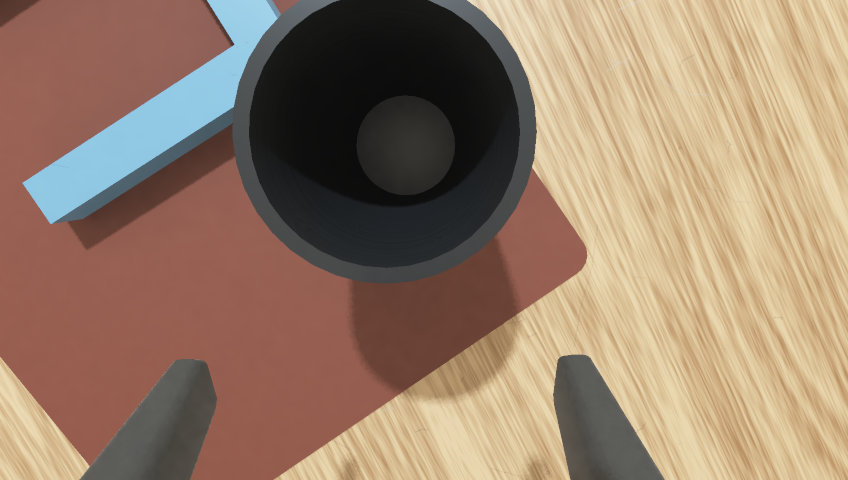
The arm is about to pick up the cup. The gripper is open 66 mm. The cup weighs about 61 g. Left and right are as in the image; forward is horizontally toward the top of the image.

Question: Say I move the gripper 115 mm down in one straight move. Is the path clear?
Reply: Yes

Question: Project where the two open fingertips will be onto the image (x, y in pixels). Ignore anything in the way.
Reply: (320, 272) and (494, 270)

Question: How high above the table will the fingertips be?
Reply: 13 mm

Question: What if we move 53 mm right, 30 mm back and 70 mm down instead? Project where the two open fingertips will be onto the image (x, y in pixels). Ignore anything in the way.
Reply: (466, 393) and (679, 391)

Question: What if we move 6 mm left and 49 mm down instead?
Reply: (253, 317) and (496, 314)

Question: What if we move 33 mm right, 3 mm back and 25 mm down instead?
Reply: (390, 357) and (673, 354)

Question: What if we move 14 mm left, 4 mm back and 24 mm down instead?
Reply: (190, 362) and (473, 359)

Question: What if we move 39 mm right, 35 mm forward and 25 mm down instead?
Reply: (416, 192) and (711, 188)

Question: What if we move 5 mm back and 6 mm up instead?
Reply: (202, 417) and (560, 413)
